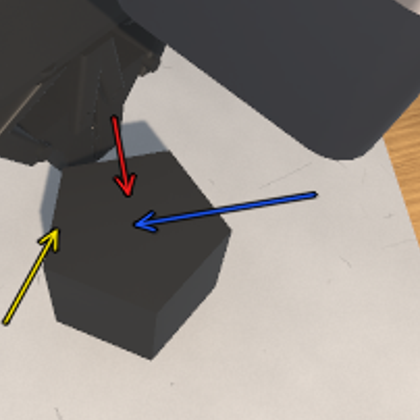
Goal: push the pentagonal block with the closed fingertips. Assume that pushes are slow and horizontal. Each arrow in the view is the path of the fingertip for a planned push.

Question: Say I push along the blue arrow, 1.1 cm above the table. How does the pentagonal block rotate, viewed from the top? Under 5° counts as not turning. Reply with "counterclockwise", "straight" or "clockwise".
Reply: counterclockwise
